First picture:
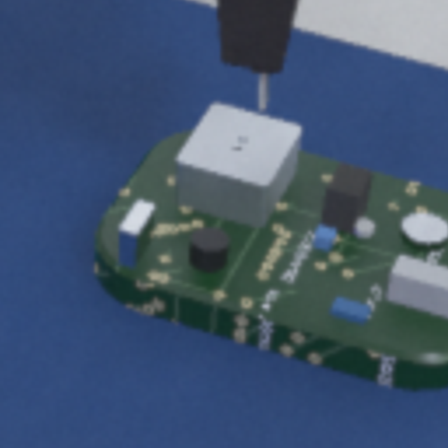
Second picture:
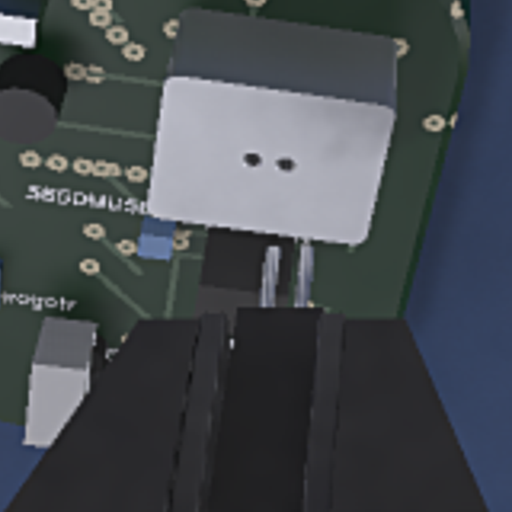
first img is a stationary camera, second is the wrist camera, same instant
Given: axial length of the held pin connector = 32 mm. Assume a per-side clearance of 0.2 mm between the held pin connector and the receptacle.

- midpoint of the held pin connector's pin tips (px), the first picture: (262, 104)
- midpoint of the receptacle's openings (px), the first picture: (240, 143)
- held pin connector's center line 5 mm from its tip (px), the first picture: (264, 75)
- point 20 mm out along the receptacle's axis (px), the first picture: (251, 29)
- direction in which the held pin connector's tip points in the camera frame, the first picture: [-0.04, 0.69, 0.72]
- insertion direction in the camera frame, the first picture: [-0.10, 0.68, 0.72]
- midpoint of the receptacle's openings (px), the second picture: (268, 163)
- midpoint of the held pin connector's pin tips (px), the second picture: (290, 250)
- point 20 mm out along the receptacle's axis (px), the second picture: (239, 378)
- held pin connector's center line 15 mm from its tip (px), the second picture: (271, 413)
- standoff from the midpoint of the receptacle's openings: 6.3 mm
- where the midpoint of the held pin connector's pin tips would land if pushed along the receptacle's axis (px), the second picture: (297, 188)
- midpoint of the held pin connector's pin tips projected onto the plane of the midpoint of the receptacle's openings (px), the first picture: (259, 138)
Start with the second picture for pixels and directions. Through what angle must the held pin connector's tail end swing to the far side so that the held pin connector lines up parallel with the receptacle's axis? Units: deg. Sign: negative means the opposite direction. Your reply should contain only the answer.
3
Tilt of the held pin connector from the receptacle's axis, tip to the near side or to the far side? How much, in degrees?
far side, 3°
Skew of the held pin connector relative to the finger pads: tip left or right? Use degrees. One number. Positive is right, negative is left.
0
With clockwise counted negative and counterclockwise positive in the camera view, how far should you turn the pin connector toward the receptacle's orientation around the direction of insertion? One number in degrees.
-11°
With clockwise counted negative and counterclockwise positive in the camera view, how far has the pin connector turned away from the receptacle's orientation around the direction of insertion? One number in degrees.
+11°
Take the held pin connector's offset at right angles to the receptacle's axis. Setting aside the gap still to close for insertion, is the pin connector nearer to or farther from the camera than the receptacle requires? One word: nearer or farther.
farther
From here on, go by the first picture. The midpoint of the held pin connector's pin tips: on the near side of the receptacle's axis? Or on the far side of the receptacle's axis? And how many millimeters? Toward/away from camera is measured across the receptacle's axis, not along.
far side, 1.9 mm
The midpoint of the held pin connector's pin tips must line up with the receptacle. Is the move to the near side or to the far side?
near side
